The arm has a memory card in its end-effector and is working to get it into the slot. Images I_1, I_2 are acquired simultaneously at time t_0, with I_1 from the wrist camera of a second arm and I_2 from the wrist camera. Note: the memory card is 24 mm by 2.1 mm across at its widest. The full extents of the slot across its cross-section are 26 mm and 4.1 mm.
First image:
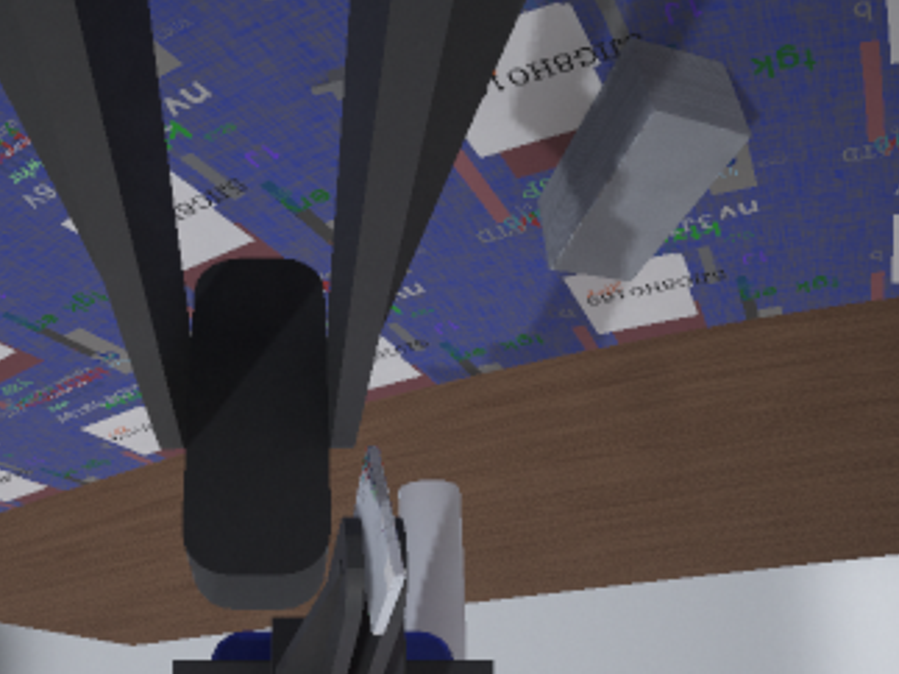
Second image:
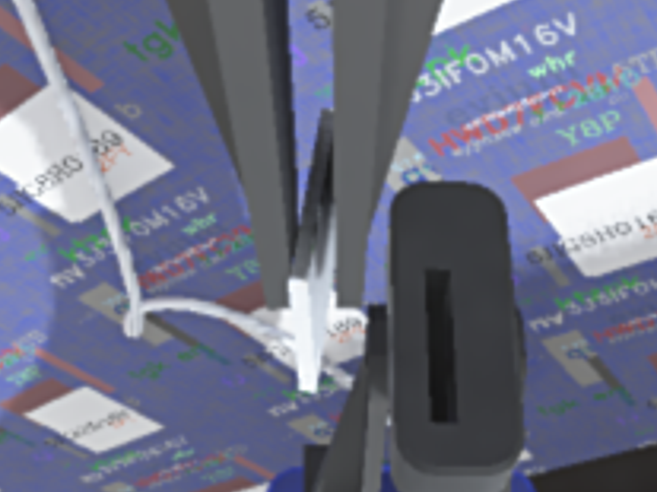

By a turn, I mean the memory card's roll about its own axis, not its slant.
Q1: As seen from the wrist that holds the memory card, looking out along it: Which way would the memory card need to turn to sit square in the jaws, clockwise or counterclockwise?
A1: Counterclockwise
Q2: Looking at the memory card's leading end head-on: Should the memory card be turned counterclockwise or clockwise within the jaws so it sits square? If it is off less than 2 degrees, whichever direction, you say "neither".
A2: Clockwise
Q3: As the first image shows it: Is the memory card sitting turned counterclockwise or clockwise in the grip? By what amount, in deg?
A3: 8 degrees counterclockwise
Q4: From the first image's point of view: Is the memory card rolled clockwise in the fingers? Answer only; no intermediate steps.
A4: No
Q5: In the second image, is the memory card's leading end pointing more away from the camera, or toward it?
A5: Away
